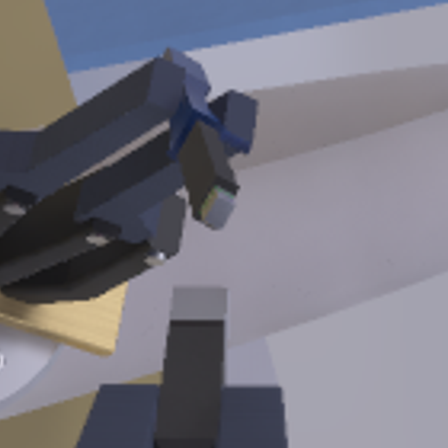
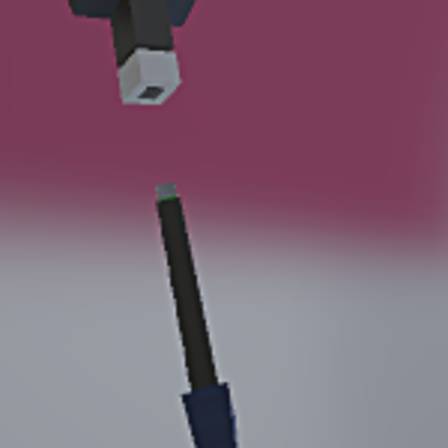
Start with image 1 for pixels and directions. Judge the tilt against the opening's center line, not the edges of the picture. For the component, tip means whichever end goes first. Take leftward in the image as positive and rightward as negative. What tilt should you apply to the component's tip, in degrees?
7°

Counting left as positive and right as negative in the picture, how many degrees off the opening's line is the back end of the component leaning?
7°

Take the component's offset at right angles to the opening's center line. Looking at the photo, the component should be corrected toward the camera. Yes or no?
No

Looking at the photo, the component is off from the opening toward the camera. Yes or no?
Yes

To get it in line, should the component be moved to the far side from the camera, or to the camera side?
To the far side from the camera, 2.9 mm.

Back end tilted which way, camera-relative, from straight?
Away from the camera.

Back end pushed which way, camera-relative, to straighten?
Toward the camera.

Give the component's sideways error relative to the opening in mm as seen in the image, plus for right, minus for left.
+1.3 mm

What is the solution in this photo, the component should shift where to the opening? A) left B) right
A

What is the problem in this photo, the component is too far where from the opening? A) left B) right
B
